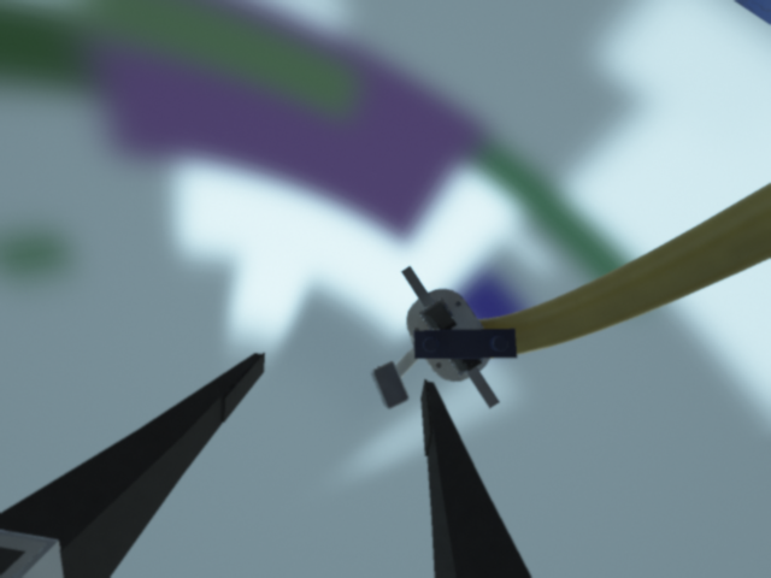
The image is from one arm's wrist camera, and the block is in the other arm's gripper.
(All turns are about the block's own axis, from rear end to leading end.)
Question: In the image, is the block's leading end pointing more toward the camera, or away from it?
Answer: toward
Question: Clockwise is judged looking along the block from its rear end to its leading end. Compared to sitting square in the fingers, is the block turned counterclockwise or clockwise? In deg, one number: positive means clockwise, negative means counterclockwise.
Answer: -30.9
